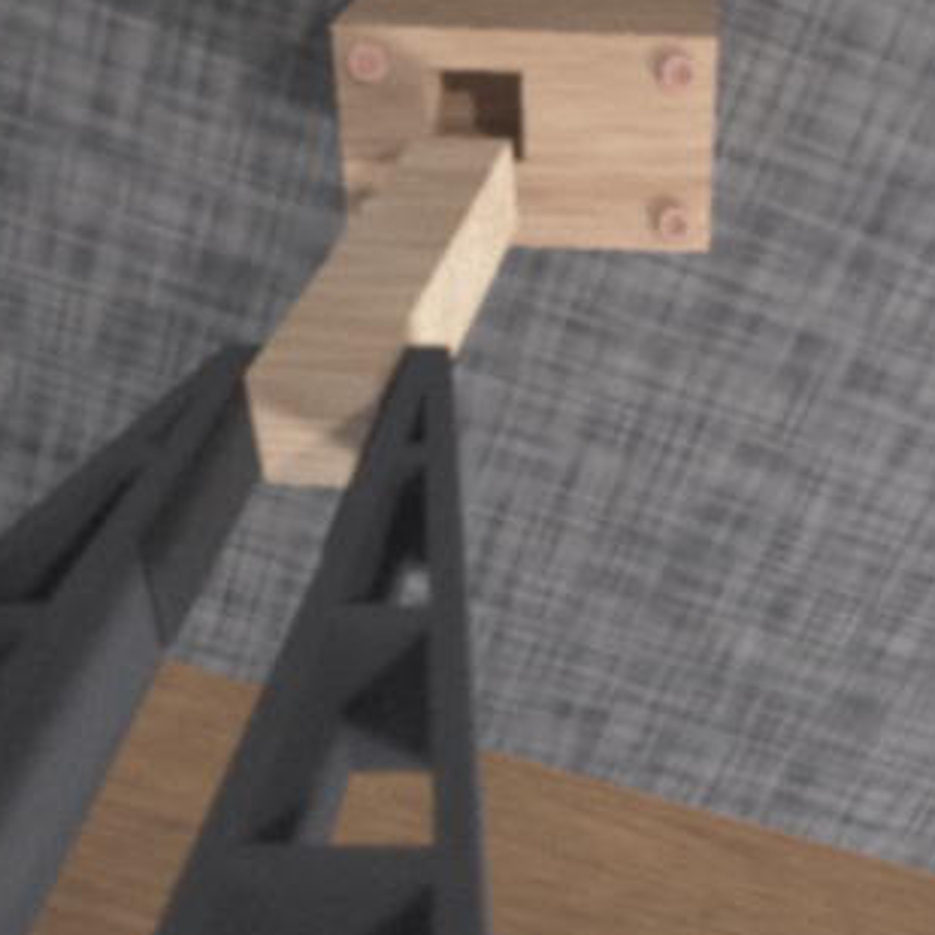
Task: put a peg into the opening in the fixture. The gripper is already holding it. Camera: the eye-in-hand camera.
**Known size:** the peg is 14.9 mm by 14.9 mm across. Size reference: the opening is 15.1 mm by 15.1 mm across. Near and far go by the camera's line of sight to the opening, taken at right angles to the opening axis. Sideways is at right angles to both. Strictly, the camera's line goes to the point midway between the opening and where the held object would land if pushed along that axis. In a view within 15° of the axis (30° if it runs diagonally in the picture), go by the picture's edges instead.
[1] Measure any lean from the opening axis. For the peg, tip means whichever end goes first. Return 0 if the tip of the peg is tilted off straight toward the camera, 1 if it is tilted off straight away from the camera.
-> 0
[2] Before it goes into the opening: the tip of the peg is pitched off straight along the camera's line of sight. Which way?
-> Toward the lens
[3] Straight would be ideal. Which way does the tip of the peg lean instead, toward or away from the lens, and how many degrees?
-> Toward the lens, 5°
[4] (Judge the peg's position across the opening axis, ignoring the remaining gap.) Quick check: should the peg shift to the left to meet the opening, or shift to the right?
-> It should shift to the left.
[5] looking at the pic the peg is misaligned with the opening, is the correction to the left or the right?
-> to the left
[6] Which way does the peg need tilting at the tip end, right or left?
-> Left
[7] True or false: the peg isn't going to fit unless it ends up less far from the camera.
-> True
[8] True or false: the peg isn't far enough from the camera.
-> False
